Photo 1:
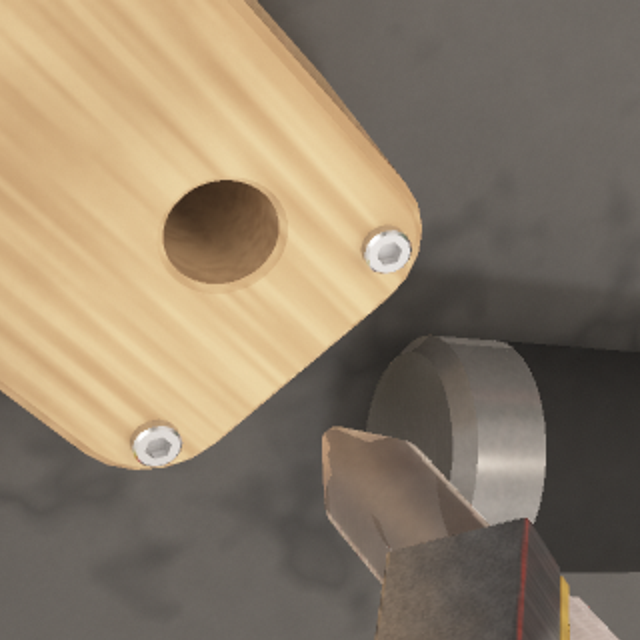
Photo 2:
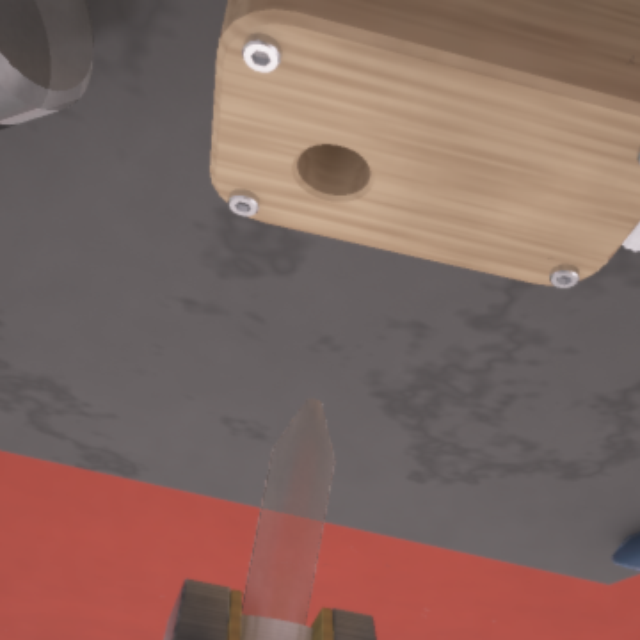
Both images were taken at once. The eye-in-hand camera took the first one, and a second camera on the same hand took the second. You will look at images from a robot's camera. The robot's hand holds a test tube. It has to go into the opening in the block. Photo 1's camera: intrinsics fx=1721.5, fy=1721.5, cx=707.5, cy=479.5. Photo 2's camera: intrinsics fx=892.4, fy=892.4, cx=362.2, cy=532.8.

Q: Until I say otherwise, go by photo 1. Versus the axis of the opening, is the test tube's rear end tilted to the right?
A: Yes
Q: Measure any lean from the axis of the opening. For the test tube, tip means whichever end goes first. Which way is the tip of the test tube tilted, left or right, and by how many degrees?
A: Left, 7 degrees
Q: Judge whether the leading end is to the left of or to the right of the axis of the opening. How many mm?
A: 0.5 mm left
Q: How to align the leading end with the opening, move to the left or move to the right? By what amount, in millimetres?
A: 0.5 mm right
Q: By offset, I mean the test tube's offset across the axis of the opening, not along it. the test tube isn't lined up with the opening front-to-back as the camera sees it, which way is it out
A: forward, toward the camera
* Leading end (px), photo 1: (334, 438)
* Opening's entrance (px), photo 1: (223, 236)
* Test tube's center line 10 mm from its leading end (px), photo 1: (393, 505)
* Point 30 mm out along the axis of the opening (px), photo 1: (328, 415)
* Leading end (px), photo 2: (313, 401)
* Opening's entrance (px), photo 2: (333, 174)
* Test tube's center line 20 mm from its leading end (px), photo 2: (285, 550)
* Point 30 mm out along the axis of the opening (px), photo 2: (304, 362)
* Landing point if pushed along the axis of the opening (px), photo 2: (346, 177)
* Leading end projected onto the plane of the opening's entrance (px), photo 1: (209, 222)
